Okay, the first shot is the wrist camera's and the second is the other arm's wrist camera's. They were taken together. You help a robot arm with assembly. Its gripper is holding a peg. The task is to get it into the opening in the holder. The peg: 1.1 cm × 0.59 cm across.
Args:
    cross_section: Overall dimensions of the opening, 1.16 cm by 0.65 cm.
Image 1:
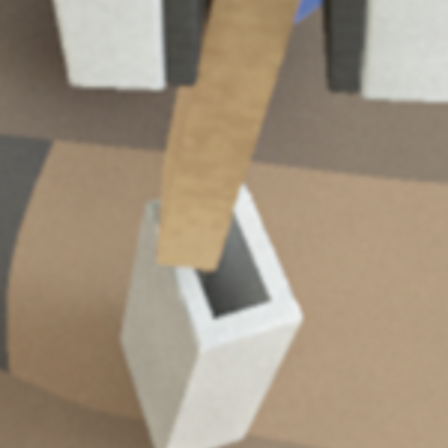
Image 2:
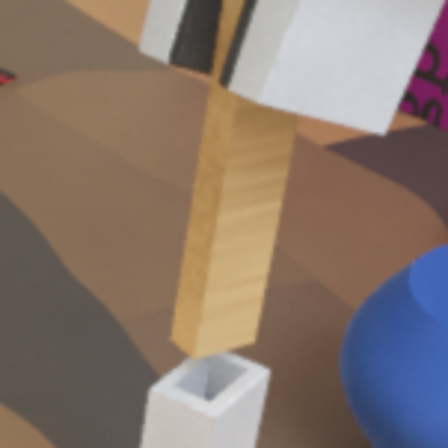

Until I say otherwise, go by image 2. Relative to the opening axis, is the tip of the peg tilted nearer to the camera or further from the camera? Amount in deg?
0 deg
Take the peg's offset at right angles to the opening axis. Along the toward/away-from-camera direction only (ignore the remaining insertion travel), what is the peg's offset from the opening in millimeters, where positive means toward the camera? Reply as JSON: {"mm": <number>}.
{"mm": -4.6}
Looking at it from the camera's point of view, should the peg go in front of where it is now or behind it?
front
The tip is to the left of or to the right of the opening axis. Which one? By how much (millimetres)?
left, 0.7 mm
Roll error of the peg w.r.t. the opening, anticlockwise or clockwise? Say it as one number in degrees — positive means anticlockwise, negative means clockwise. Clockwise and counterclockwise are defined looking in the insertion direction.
-24
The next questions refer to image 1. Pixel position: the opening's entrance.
x=221, y=257
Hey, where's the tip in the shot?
x=188, y=215
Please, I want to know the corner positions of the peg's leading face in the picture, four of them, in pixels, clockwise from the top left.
x=163, y=163, x=218, y=170, x=215, y=271, x=156, y=263
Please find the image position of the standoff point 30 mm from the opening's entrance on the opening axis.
x=270, y=105
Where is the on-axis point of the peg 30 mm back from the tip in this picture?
x=229, y=52
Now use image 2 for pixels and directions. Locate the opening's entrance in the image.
x=211, y=377
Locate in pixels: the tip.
x=212, y=340
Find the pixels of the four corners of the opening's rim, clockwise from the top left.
x=171, y=385, x=212, y=353, x=249, y=369, x=210, y=402
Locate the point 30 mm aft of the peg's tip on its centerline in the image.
x=246, y=147
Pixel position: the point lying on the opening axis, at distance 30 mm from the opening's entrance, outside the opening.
x=245, y=186
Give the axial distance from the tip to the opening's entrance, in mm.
3.3 mm
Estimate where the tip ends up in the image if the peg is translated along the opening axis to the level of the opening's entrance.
x=209, y=360
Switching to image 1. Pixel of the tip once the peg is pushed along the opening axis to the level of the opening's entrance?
x=185, y=229
